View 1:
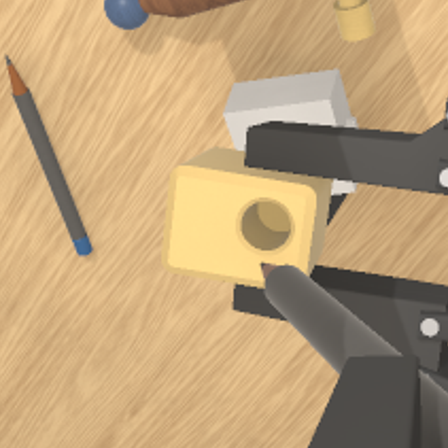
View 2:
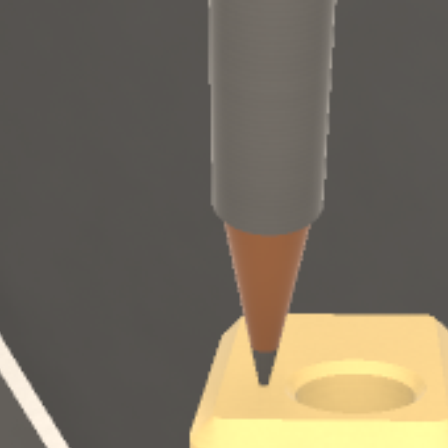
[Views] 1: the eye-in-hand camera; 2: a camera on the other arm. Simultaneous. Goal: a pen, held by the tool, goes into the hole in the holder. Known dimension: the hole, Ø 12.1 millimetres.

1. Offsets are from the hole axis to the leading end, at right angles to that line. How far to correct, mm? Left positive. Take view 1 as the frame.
-1.0 mm

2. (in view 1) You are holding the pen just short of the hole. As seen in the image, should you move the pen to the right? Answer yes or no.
Yes
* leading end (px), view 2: [263, 383]
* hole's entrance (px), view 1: [265, 227]
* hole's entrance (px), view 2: [355, 385]
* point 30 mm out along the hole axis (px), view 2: [357, 80]
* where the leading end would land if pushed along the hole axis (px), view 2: [263, 386]
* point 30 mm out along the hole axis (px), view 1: [240, 255]
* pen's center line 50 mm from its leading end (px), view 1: [320, 318]
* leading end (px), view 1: [262, 264]

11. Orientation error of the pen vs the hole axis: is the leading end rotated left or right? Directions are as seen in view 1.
left

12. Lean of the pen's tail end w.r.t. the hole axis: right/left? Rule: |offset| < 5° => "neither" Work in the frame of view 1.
right
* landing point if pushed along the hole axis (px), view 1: [262, 263]

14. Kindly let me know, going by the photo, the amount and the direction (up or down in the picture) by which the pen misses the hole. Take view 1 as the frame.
Down, 9.1 mm

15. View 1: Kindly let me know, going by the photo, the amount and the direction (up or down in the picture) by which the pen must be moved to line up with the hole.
Up, 9.1 mm

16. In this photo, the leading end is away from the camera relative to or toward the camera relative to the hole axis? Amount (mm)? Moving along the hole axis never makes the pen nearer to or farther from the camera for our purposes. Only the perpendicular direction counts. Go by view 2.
toward, 0.1 mm
